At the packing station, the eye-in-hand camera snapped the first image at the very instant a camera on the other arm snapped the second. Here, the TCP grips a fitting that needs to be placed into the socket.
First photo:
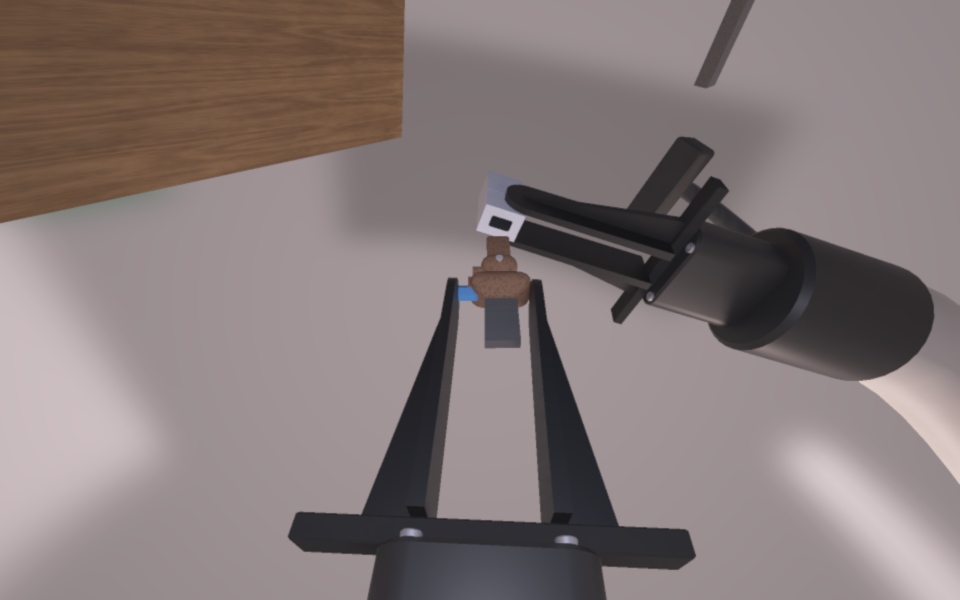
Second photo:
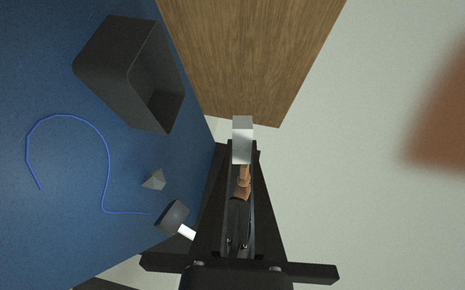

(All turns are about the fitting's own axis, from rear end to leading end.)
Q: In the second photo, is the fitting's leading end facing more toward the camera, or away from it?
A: toward
